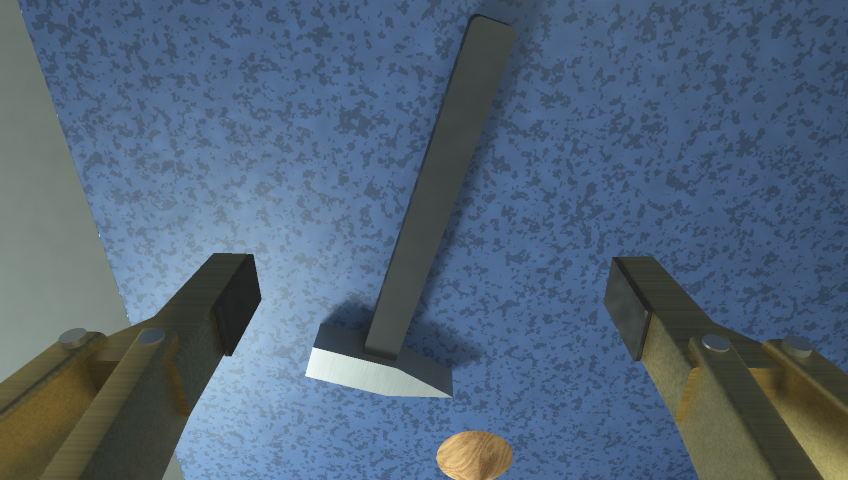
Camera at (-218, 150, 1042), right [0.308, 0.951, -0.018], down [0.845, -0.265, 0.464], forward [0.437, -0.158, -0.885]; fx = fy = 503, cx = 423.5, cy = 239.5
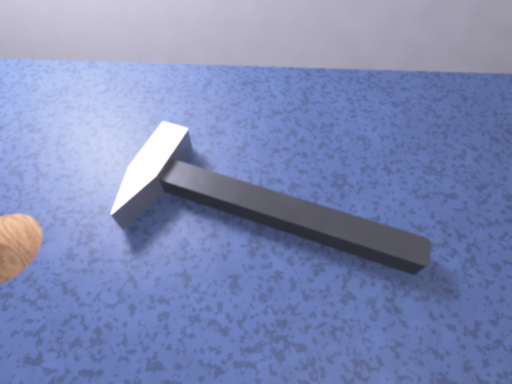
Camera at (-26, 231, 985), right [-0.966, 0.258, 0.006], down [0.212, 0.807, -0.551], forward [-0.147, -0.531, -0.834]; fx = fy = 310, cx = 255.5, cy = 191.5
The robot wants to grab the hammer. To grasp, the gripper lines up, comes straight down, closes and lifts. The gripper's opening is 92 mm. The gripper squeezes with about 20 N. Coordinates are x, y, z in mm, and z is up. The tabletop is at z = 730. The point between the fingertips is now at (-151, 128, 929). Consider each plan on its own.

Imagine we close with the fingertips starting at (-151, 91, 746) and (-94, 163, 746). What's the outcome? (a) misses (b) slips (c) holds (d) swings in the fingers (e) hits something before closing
d

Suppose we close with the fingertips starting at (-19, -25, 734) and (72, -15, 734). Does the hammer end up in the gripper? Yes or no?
No

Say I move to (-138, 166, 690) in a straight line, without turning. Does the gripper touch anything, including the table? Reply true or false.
true

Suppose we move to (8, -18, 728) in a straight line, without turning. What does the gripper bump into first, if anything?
The hammer
